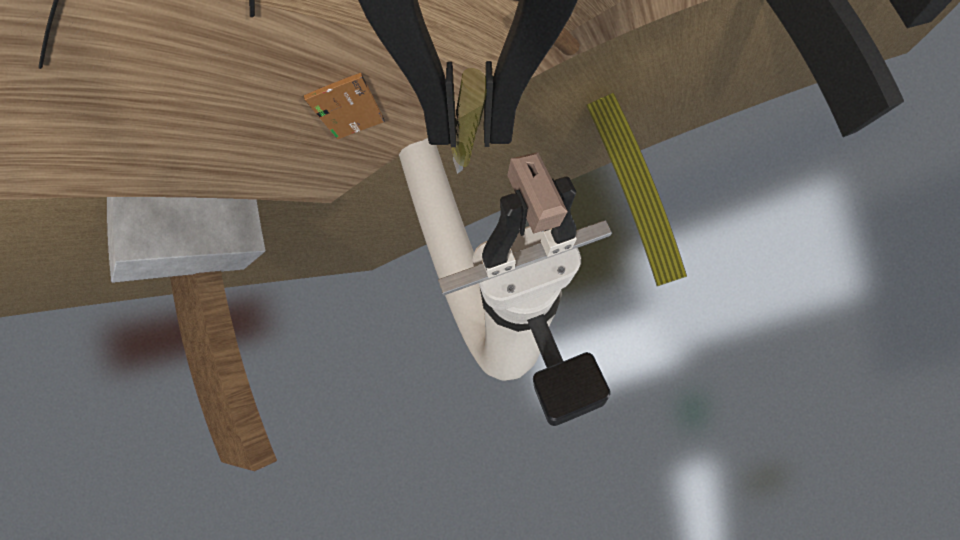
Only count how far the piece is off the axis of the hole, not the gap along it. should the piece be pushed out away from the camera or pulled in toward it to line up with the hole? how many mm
pushed out away from the camera, 9.3 mm

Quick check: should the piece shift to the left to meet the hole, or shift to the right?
It should shift to the right.

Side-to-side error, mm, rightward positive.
-30.1 mm

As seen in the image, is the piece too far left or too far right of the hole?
Too far left

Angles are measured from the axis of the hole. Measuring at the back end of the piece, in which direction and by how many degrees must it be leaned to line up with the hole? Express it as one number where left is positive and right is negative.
+6°

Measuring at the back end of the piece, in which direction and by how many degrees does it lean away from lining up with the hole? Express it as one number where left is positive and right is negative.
-6°
